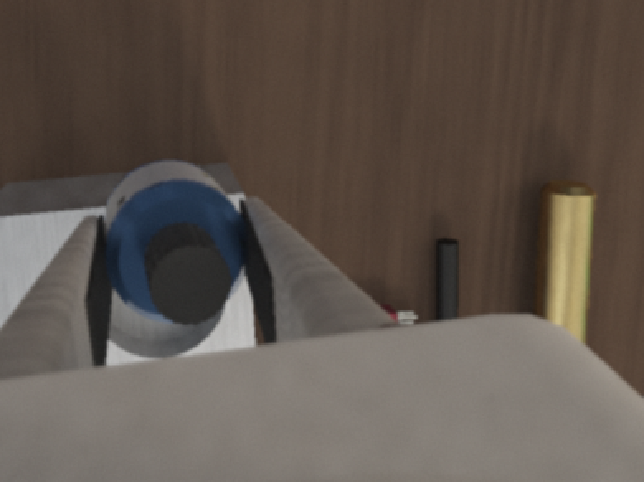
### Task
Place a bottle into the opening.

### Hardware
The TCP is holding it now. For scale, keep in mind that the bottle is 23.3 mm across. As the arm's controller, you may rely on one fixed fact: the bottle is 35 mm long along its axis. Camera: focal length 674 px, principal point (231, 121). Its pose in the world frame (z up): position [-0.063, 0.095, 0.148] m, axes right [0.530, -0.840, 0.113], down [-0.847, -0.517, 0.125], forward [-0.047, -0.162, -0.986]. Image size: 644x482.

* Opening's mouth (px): (159, 293)
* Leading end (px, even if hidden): (166, 217)
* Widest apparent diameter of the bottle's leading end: 102 px
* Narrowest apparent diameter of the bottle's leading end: 96 px
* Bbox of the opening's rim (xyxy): [90, 227, 227, 358]
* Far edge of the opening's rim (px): (161, 358)
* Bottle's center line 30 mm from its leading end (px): (186, 272)
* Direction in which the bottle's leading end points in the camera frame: [-0.19, -0.13, 0.97]
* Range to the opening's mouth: 14.6 cm
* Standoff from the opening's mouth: 10 mm
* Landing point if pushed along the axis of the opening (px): (165, 205)
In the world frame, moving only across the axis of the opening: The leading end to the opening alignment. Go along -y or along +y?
-y
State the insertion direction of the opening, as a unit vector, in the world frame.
[0.00, 0.00, -1.00]
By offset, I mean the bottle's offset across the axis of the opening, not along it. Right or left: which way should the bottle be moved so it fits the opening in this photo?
left
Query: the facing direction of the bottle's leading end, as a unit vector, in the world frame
[-0.04, 0.07, -1.00]
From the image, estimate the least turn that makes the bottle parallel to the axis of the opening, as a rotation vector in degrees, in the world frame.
[-4, -2, 0]
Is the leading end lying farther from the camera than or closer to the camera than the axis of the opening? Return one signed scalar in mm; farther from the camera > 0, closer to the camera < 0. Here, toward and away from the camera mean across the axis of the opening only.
-19
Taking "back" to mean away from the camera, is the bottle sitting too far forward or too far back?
too far forward
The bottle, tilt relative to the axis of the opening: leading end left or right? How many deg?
Left, 4.7°
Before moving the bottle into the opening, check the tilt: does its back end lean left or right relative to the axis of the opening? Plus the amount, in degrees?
Right, 4.7°
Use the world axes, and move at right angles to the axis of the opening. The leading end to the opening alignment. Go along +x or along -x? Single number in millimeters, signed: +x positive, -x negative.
-17
